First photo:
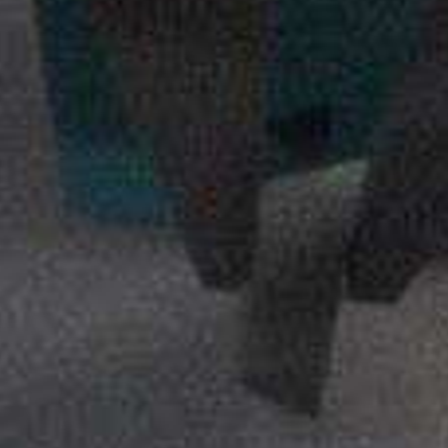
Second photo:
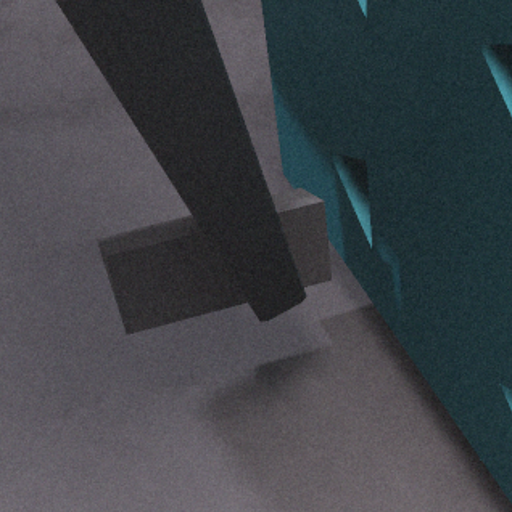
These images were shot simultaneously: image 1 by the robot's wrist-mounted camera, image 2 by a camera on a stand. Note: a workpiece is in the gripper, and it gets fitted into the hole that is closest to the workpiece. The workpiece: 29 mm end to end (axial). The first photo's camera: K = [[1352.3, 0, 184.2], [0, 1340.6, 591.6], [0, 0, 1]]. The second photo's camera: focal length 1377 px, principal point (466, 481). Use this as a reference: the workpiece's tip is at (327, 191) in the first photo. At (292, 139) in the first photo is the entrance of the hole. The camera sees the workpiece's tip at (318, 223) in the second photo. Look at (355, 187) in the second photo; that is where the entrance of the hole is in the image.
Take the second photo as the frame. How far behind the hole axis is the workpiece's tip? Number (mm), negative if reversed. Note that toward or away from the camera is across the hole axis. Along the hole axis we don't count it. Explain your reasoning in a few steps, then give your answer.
The second photo: tip at (318, 223), hole at (355, 187)
The first photo: tip at (327, 191), hole at (292, 139)
Let g be the gap along the axis, d the offset away from the second photo's camera, and s the offset downward in the second photo
s ≈ 3.0 mm
In the second photo it looks 6.4 mm out along the axis: 0.96 g + 0.29 d = 6.4
In the first photo it looks 5.0 mm across the axis (right is positive): -0.75 d + 0.66 s = 5.0
Solving: g = 7.9 mm, d = -4.0 mm
=> -4.0
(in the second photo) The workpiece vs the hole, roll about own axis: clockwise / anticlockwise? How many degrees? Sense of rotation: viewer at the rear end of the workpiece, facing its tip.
0°
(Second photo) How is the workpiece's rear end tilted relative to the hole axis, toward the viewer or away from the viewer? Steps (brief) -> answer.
Tip at (318, 223)
20 mm back along its center line: (177, 259)
If it were straight, that would be at (182, 269)
The difference has a component of 1.8 px away from the viewer
At about 1.2 px/mm, that's 1.8 / 1.2 = 1.5 mm
Its rear end leans asin(1.5 / 20) = 4° that way, so its tip points toward the viewer
=> Away
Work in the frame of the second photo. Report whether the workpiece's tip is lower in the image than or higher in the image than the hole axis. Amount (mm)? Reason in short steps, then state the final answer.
Tip at (318, 223), hole at (355, 187)
Gap along the axis ≈ 7.9 mm
Pushed straight in, it lands at (370, 206)
Its miss has a component of 22.0 px toward the bottom of the picture
Scale that way ≈ 7.23 px/mm
Offset = 22.0 / 7.23 = 3.0 mm
=> Lower, 3.0 mm
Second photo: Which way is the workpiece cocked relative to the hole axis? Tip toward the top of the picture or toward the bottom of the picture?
Down
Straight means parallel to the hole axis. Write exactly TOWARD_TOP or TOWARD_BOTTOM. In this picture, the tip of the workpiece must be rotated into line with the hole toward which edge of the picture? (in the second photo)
TOWARD_TOP
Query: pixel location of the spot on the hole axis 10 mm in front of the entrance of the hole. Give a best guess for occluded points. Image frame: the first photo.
(286, 203)
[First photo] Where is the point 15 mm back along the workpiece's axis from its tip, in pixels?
(308, 289)
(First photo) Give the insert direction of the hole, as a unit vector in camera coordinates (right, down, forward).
[0.09, -0.93, 0.34]
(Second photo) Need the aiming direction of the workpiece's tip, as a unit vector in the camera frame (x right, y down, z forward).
[0.93, -0.29, 0.24]
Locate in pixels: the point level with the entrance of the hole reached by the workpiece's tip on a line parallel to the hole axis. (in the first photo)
(330, 140)
